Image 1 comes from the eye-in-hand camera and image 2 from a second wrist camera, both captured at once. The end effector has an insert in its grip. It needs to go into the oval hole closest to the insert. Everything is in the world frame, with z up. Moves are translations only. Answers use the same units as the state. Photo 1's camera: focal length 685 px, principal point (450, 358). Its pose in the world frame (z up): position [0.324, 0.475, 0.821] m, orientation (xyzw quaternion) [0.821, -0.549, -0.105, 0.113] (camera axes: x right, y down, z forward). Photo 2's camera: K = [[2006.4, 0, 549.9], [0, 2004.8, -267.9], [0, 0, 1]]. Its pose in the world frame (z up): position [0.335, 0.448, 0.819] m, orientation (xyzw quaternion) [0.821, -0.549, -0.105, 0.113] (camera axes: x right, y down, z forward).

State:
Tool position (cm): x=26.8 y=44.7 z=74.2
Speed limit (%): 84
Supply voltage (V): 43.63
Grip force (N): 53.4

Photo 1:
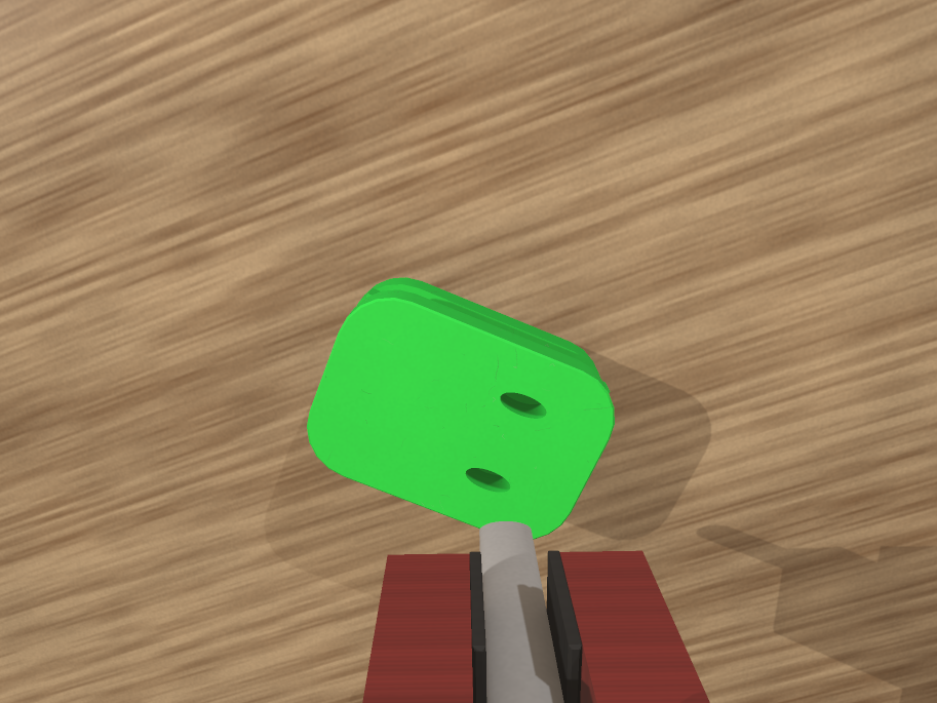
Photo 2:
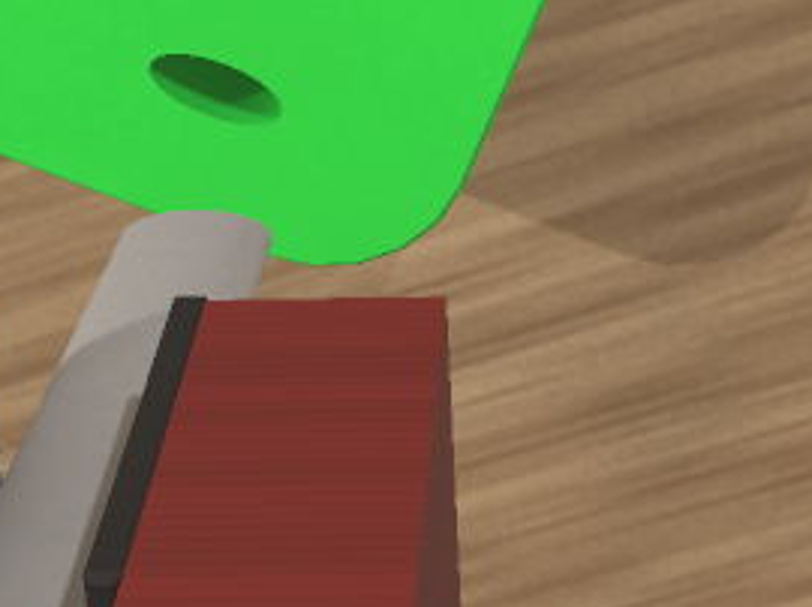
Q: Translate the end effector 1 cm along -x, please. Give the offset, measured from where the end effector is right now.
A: x=-1.0 y=0.0 z=0.0
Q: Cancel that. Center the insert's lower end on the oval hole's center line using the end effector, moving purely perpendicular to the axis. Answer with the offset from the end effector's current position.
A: x=-0.1 y=0.3 z=0.0
